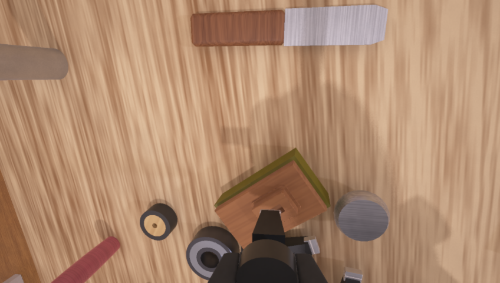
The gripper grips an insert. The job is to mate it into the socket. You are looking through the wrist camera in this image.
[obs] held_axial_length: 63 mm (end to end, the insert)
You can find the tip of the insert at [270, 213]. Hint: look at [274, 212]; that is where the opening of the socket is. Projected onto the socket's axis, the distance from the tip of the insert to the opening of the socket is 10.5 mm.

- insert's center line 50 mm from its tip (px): [267, 261]
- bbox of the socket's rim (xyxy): [263, 203, 285, 220]
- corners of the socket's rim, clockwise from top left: [263, 213], [279, 203], [285, 211], [268, 220]
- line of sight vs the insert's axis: 25.5 degrees
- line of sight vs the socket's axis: 30.4 degrees
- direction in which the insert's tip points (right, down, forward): [0.10, -0.17, 0.98]
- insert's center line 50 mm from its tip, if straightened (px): [256, 267]
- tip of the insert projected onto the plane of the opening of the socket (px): [272, 205]
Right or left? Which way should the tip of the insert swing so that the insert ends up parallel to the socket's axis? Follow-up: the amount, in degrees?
right, 5.2 degrees
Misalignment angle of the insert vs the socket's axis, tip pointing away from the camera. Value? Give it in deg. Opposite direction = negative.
+5.8
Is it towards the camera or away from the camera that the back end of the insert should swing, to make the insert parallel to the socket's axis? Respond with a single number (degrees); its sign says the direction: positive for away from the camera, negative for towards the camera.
+5.8
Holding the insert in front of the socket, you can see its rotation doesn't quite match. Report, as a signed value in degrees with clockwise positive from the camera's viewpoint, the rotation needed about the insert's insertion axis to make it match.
-36.1 degrees
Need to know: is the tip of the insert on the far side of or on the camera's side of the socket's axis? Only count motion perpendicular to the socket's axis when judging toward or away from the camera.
camera's side
